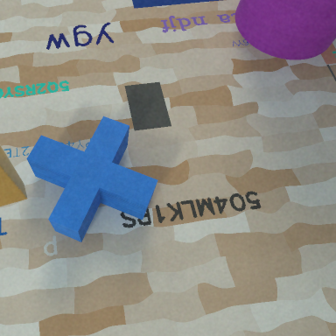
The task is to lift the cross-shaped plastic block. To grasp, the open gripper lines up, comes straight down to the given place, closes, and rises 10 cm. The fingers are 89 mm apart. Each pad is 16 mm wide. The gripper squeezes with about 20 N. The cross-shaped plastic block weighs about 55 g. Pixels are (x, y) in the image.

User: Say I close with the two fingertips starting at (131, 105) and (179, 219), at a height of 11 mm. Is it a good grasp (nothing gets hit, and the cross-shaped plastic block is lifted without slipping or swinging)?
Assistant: No.
